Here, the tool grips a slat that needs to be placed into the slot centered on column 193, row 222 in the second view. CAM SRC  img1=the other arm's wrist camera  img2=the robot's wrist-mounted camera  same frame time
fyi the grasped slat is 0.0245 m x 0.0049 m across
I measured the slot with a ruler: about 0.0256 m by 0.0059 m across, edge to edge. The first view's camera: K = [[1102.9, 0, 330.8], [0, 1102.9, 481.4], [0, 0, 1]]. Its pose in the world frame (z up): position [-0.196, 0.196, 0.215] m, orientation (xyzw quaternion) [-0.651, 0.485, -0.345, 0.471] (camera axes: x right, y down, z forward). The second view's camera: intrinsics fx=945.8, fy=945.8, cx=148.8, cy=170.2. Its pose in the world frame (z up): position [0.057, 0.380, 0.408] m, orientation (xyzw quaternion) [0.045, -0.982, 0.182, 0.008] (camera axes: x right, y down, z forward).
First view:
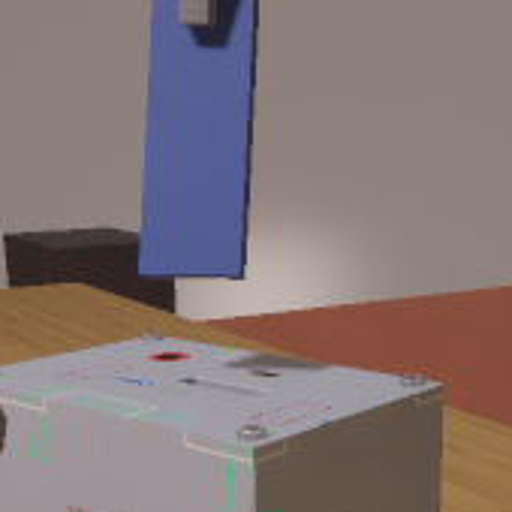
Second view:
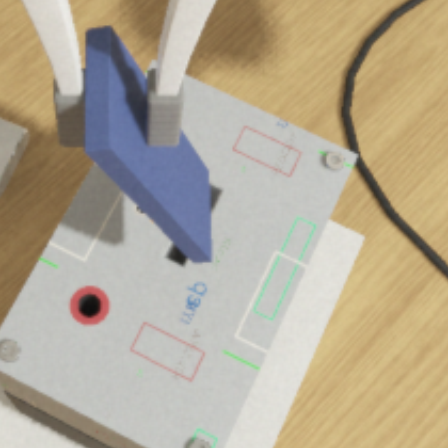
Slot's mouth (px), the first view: (223, 385)
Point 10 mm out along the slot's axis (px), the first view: (221, 344)
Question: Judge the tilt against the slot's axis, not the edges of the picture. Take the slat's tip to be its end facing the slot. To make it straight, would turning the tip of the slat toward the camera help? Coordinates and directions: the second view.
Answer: Yes
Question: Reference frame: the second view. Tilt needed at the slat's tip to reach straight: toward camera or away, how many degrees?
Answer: Toward, 5°
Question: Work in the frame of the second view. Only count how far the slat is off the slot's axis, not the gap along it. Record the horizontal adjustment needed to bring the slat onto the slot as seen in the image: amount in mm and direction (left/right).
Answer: 1.7 mm left
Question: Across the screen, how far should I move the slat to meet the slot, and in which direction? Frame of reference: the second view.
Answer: 1.7 mm to the left
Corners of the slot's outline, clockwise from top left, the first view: (177, 380), (194, 376), (271, 390), (254, 395)
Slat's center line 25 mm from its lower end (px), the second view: (176, 185)
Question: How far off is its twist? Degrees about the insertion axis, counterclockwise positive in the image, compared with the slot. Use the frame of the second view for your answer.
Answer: +28
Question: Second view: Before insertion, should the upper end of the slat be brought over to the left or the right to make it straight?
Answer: right
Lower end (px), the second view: (201, 216)
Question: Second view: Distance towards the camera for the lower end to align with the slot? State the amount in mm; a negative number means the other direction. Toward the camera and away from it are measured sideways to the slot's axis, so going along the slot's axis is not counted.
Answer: -6.5
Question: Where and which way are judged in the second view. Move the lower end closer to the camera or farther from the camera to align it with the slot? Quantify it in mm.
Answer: 6.5 mm farther
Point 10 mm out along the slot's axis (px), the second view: (196, 211)
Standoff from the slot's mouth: 25.7 mm
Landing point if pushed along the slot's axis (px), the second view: (193, 245)
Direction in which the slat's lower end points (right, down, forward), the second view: [0.28, 0.34, 0.90]
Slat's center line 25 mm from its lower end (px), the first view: (197, 169)
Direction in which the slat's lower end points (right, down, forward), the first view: [-0.05, 1.00, 0.01]
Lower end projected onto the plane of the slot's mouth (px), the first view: (196, 384)
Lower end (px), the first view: (191, 276)
